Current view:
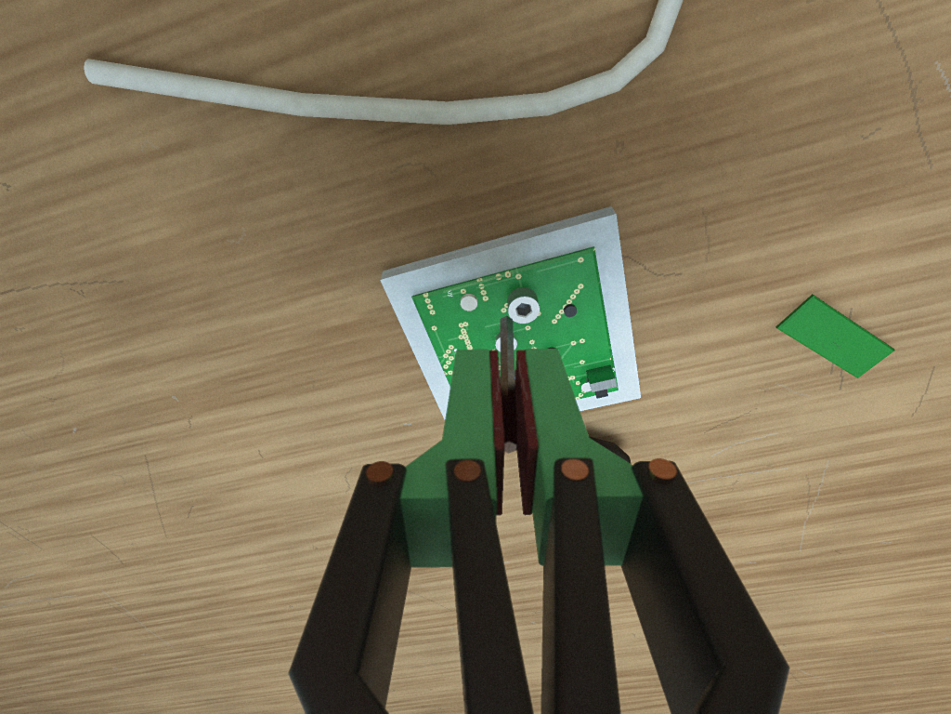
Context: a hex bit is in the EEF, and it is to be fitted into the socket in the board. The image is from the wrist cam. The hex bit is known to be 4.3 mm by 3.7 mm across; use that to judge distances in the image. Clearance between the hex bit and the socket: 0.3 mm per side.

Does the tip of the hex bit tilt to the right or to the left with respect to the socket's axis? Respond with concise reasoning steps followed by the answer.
Tip at (506, 321)
50 mm back along its center line: (508, 446)
If it were straight, that would be at (518, 444)
The difference has a component of 10.3 px to the left
At about 4.54 px/mm, that's 10.3 / 4.54 = 2.3 mm
Its rear end leans asin(2.3 / 50) = 3° that way, so its tip points to the right
So: Right
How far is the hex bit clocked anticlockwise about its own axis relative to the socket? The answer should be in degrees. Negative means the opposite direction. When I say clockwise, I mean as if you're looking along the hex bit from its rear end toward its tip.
-16
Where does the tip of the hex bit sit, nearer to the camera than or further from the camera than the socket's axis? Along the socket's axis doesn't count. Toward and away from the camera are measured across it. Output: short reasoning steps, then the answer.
Tip at (506, 321), socket at (523, 310)
Gap along the axis ≈ 11.1 mm
Pushed straight in, it lands at (504, 302)
Its miss has a component of 10.5 px nearer to the camera
Scale that way ≈ 2.69 px/mm
Offset = 10.5 / 2.69 = 3.9 mm
So: Nearer
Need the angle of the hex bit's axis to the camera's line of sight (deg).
33
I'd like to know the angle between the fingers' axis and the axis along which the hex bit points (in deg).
3
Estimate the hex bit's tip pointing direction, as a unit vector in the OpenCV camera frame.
[0.04, -0.61, 0.79]
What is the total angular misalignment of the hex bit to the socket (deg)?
3
